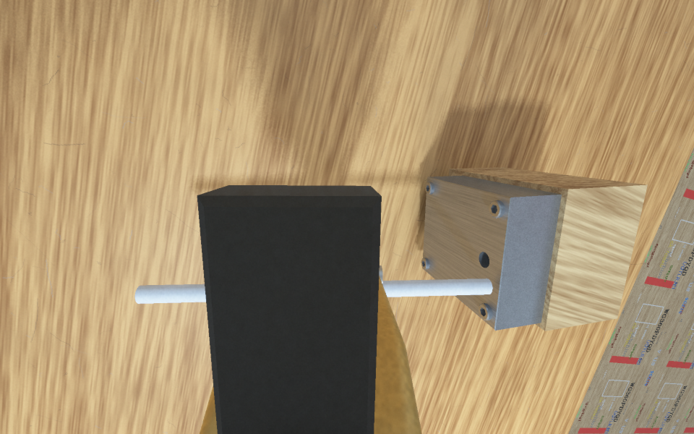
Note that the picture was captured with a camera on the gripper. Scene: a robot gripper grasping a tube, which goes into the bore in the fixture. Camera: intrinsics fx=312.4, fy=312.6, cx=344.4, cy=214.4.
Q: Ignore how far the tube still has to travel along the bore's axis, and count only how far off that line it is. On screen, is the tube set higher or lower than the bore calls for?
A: lower

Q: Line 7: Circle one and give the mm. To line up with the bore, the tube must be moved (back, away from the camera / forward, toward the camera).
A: Back, away from the camera, 4 mm

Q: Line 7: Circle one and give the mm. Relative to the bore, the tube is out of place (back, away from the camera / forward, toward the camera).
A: Forward, toward the camera, 4 mm

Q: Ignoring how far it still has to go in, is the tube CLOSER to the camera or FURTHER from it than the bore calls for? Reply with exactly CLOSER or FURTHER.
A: CLOSER

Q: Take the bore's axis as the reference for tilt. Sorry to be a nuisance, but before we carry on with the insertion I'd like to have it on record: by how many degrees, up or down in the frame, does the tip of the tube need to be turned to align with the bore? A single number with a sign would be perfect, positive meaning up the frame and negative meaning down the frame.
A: +5°

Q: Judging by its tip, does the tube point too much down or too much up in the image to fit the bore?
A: down

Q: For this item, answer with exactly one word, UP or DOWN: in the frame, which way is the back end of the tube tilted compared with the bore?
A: UP

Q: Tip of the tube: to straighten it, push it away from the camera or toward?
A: Away

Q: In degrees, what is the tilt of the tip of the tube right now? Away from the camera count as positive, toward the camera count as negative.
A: -4°

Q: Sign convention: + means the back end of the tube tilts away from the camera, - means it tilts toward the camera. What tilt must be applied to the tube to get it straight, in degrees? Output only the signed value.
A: -4
